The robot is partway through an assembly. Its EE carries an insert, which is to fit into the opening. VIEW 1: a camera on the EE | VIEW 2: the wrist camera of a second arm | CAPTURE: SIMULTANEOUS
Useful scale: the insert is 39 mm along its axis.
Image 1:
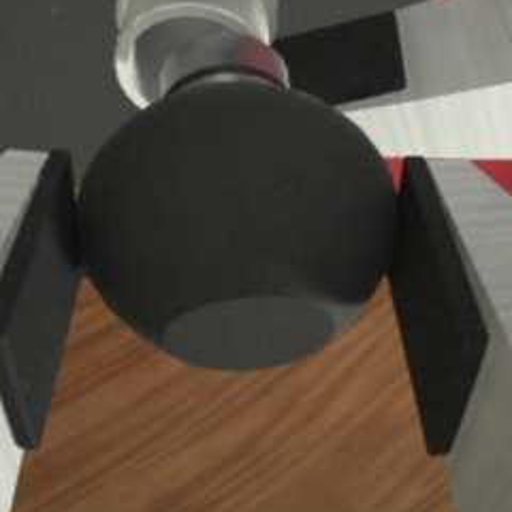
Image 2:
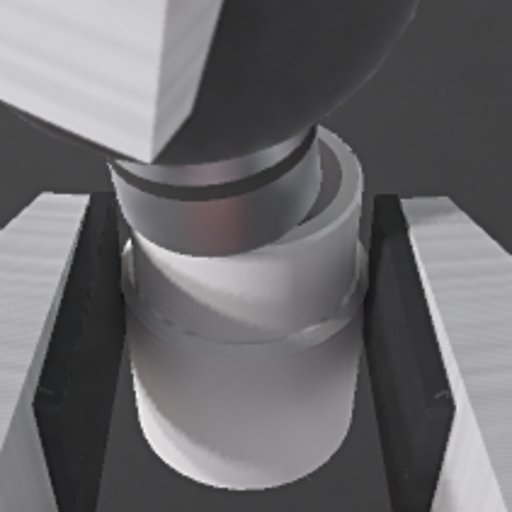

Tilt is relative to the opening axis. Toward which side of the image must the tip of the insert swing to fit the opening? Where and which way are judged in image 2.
Left
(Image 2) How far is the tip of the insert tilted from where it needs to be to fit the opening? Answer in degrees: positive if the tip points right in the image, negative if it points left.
+6°
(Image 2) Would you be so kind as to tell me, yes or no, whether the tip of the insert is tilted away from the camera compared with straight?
Yes
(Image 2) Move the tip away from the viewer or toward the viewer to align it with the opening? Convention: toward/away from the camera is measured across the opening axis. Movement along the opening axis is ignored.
Away
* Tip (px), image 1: (223, 78)
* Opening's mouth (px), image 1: (191, 69)
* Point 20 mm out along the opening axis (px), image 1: (180, 175)
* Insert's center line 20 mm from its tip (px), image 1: (234, 195)
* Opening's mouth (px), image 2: (244, 171)
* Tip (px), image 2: (220, 188)
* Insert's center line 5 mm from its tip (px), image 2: (212, 144)
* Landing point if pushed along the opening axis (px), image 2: (220, 198)
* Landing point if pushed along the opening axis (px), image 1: (223, 73)
